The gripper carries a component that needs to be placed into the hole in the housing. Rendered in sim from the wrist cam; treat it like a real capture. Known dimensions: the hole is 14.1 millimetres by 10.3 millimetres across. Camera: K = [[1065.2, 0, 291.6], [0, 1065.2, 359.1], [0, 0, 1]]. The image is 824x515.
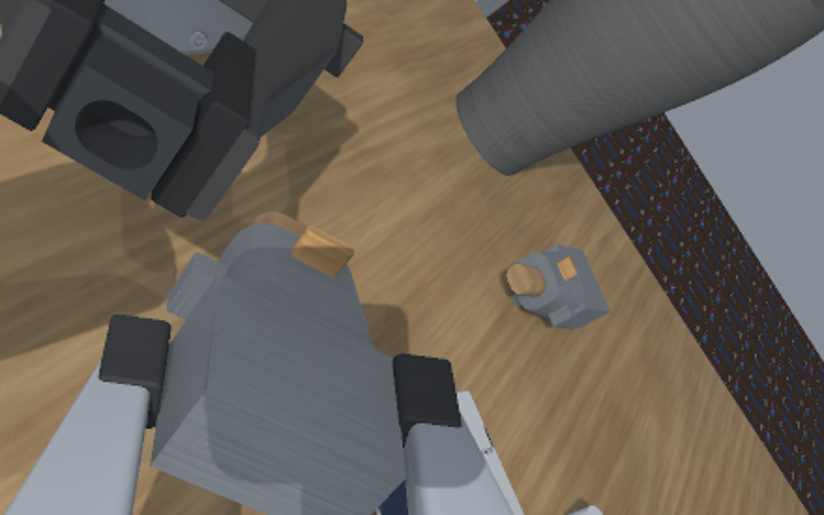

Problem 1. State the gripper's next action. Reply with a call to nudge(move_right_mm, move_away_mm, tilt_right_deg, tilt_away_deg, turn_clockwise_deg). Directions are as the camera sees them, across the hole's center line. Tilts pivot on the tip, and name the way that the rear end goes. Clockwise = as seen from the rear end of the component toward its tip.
nudge(-30.2, -12.3, -1, -2, 3)
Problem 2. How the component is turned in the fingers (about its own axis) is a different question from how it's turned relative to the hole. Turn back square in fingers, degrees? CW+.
-21°
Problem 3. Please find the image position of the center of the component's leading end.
(282, 237)
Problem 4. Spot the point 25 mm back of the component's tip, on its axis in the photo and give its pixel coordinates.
(280, 324)
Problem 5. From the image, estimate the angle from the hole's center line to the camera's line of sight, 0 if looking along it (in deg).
27
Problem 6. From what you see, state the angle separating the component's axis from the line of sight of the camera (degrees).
33
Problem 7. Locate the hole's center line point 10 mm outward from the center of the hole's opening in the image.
(107, 163)
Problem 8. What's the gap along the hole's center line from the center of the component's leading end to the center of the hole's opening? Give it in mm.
2.3 mm
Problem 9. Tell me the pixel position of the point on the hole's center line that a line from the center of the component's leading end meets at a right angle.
(114, 141)
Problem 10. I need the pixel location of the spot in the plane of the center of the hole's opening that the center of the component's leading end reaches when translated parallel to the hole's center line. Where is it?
(282, 230)
